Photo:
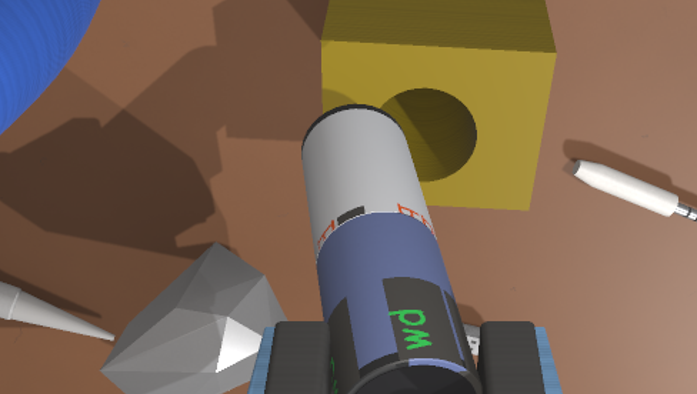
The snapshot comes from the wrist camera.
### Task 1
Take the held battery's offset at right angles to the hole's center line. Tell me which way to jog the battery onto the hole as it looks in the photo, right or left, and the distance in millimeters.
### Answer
Right, 14.1 millimeters
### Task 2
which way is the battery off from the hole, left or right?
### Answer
left
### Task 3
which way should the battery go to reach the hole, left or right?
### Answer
right
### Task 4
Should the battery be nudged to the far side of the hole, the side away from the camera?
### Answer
Yes
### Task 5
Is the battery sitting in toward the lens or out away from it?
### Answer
in
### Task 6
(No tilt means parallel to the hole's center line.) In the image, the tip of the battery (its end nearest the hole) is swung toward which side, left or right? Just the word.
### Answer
left
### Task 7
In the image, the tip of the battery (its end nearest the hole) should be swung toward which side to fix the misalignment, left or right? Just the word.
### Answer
right
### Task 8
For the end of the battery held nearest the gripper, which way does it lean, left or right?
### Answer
right
